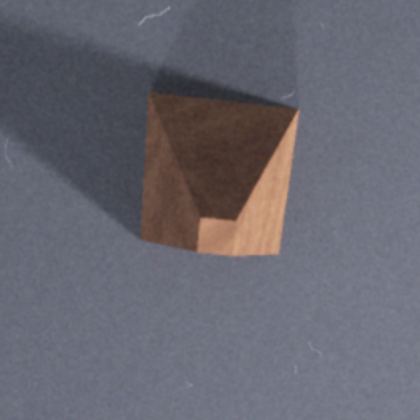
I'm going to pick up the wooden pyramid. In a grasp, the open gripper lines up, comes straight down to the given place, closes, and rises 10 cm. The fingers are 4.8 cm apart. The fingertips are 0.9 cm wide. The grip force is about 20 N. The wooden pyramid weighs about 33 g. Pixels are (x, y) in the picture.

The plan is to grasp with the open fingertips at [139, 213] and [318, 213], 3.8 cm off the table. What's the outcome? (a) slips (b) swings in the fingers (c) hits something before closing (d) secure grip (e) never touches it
d
